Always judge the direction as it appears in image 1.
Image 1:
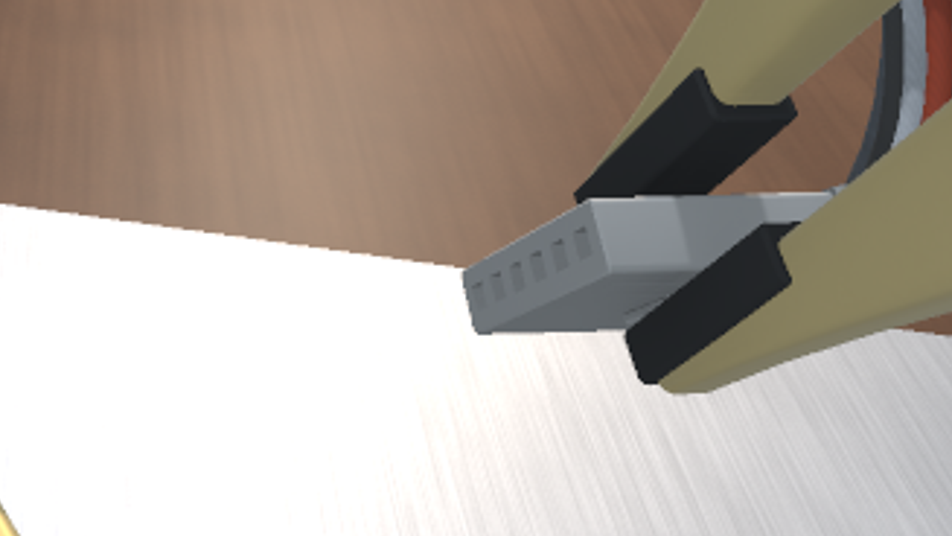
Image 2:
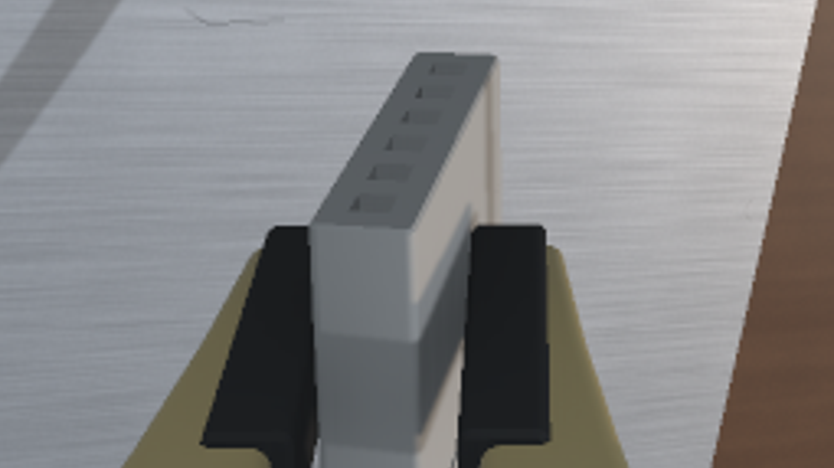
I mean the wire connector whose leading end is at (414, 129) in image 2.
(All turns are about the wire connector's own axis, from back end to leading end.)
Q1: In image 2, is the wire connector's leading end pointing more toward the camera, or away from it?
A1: toward
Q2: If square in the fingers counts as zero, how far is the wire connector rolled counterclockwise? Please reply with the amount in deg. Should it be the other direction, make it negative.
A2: -9
